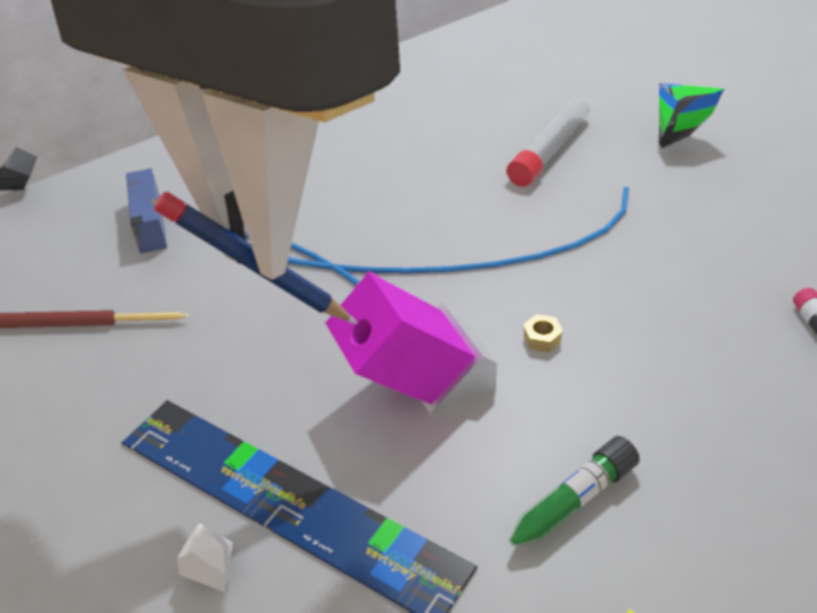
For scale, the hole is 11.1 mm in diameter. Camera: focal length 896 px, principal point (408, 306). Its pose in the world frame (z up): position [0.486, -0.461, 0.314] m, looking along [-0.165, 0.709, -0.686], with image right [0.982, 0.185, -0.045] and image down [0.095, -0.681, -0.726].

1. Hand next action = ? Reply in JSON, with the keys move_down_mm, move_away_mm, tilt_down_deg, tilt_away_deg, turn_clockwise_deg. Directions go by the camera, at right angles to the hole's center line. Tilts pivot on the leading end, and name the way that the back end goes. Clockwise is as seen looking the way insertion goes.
{"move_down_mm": 2.6, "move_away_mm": 3.7, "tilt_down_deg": 7, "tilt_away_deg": -17, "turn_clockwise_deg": 0}

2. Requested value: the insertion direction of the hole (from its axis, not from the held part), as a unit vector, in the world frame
[0.54, 0.39, -0.74]

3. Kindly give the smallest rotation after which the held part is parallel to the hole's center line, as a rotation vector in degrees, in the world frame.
[11, 8, 12]

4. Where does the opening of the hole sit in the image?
(360, 332)

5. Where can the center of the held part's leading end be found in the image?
(355, 323)

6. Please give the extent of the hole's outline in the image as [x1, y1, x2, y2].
[351, 319, 370, 344]

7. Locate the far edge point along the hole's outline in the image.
(352, 328)

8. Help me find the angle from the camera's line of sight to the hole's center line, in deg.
48

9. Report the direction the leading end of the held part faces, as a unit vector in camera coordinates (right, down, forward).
[0.74, 0.49, 0.46]

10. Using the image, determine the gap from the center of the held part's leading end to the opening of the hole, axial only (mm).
7.9

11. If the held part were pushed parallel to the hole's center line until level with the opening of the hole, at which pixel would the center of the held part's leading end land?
(368, 328)
